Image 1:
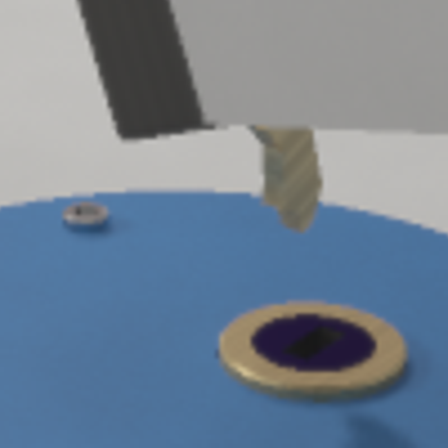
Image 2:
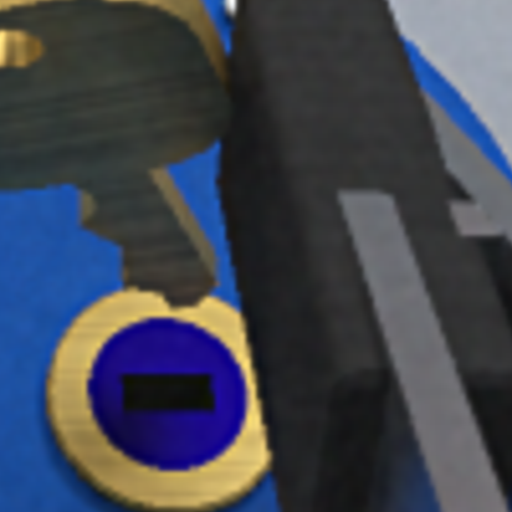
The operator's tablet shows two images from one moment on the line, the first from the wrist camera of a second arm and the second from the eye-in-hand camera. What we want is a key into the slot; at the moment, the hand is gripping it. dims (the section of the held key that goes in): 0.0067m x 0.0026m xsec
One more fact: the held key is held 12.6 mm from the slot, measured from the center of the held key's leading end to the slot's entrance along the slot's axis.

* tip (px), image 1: [297, 223]
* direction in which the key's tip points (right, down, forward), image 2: [0.34, 0.56, 0.76]
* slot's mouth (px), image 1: [313, 343]
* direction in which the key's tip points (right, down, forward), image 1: [0.14, 0.72, 0.68]

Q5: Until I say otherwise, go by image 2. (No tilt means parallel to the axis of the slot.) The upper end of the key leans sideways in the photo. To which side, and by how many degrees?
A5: Left, 20°

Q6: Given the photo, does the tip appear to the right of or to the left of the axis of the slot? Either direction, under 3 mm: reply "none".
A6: none

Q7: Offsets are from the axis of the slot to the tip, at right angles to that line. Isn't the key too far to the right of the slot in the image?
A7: No
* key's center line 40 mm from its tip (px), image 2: [6, 21]

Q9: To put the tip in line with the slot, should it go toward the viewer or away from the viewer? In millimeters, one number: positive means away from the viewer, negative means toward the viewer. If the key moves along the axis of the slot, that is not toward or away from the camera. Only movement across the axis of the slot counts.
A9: -2.5
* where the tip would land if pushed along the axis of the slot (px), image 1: [292, 335]
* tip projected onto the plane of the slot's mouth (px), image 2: [165, 360]
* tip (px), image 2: [183, 291]
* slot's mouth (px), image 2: [167, 392]
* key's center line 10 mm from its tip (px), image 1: [282, 148]

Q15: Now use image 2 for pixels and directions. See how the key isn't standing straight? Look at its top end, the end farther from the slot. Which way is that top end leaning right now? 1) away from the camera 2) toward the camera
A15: 2

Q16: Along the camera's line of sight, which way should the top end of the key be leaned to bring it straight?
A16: Away from the camera
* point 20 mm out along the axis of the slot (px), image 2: [197, 279]
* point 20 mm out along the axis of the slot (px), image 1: [323, 161]

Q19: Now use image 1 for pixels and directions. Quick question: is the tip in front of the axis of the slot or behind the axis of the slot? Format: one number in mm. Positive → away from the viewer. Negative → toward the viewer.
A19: 1.4

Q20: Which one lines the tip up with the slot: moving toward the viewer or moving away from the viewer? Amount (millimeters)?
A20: toward, 1.4 mm
